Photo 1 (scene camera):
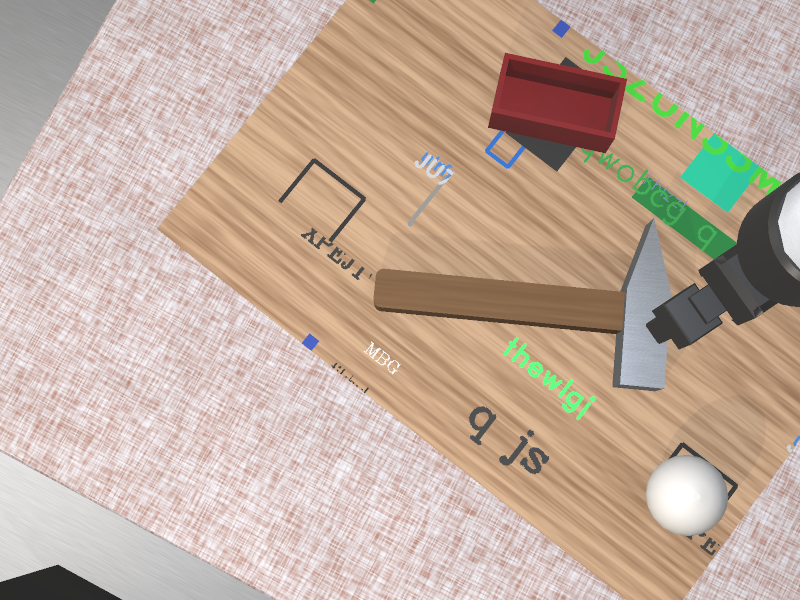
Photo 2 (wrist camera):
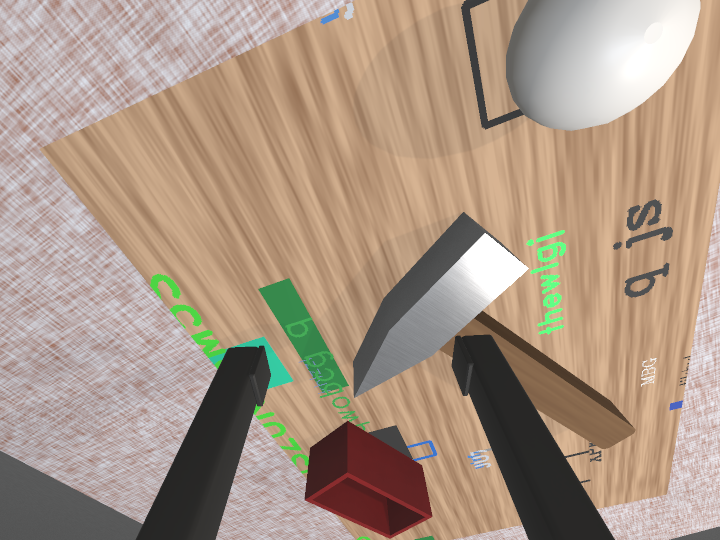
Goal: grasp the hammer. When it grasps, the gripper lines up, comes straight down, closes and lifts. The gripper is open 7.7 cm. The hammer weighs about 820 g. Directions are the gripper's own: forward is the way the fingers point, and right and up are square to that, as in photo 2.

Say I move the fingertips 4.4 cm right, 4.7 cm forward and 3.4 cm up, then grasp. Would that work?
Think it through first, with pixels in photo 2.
Open fingertips: [365, 236] and [520, 228]
Their height above the table: 2.0 cm
Way in: clear.
The fingers overlap it by 1.2 cm from their tips.
They meet a corner or a slope.
That's too steep for friction to hold.
Answer: No.
